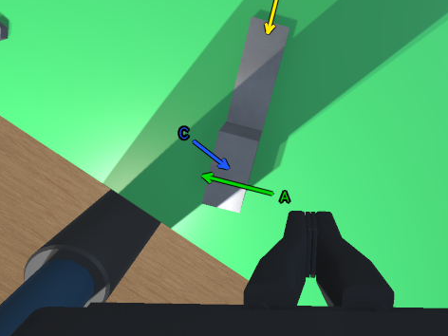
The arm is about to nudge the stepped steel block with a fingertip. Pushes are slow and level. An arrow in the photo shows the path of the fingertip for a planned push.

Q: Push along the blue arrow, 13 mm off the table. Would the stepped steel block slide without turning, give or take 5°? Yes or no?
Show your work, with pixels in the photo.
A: The push goes from (194, 141) to (227, 167).
In the photo, it goes mostly right.
The center of mass is at (239, 141).
The push's line passes below the center of mass.
Pushing right, below the center of mass, turns it counterclockwise.
Answer: No
